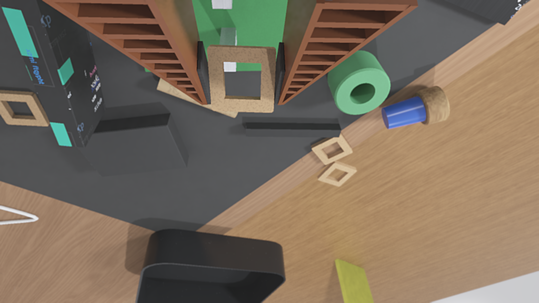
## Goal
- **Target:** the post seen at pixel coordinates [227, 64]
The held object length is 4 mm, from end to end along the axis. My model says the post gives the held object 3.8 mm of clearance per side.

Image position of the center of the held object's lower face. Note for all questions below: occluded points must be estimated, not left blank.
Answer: (242, 78)
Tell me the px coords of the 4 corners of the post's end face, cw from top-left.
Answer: (217, 56), (234, 56), (235, 71), (219, 71)
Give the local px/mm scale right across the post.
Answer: 1.9
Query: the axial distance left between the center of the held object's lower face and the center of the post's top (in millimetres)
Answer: 28.2 mm
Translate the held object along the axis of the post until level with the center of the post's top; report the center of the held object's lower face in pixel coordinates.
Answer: (242, 49)
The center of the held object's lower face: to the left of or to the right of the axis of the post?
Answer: Right
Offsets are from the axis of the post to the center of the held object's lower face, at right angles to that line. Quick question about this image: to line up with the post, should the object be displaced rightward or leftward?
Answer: It should be displaced leftward.
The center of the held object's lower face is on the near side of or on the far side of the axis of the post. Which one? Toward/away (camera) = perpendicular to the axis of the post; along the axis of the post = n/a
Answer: Near side
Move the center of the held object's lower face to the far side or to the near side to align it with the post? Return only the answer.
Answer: Far side
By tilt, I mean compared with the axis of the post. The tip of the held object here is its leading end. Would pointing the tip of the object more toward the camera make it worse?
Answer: No
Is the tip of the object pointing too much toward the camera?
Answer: No
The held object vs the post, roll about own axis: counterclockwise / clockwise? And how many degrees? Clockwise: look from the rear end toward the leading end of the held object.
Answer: Clockwise, 1°
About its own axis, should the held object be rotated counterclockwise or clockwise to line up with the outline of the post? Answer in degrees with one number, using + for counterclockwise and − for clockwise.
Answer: 1
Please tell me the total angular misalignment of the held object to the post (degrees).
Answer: 15°
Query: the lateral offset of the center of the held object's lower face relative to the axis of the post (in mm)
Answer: 12.2 mm
